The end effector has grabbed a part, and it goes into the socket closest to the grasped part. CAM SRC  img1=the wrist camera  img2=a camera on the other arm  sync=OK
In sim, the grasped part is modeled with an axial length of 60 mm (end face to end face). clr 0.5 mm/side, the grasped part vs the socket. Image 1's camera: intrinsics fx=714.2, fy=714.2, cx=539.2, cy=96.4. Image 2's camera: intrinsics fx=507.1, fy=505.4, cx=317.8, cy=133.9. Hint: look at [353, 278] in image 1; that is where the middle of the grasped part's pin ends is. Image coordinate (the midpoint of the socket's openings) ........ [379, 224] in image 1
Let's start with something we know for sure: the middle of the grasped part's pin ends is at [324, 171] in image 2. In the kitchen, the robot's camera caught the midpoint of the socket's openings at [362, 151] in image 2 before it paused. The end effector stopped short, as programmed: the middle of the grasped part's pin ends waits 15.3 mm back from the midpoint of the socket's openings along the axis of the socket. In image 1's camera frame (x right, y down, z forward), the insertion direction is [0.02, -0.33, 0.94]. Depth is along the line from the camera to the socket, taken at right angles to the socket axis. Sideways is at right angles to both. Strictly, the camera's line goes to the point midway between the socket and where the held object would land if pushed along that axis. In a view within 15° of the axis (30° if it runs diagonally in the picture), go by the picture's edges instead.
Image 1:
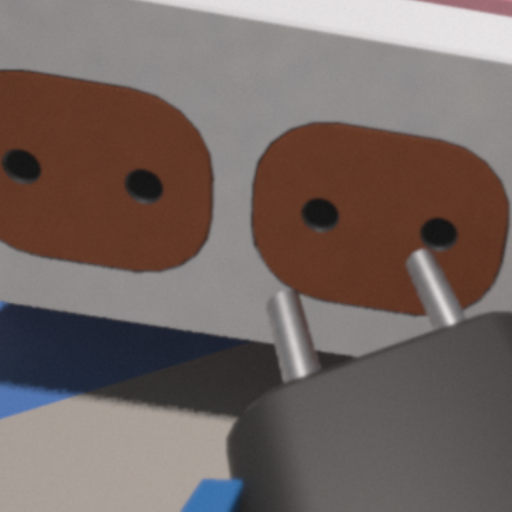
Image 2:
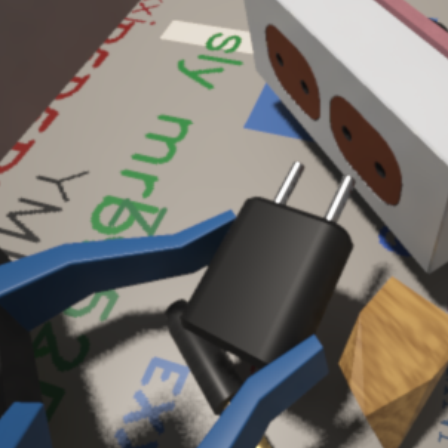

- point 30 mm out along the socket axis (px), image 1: [321, 349]
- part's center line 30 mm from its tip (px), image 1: [426, 477]
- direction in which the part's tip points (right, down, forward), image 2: [0.43, -0.81, 0.41]
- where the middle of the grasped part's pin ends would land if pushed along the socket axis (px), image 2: [362, 150]
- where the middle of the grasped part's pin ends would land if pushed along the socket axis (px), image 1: [379, 223]
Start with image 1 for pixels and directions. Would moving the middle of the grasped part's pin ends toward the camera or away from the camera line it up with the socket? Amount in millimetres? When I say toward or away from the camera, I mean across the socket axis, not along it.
0 mm
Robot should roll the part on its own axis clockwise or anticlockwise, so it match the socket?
clockwise
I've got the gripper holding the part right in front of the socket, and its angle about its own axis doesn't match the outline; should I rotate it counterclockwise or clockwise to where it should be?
Rotate it 9° clockwise.
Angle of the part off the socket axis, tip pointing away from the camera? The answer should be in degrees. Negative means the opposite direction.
-3
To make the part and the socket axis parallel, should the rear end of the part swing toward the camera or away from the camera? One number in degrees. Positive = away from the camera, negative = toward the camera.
-3
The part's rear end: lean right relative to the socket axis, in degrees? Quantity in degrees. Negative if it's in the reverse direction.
33
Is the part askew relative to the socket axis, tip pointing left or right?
left
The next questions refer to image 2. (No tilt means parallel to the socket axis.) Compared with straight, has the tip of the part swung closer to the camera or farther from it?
farther
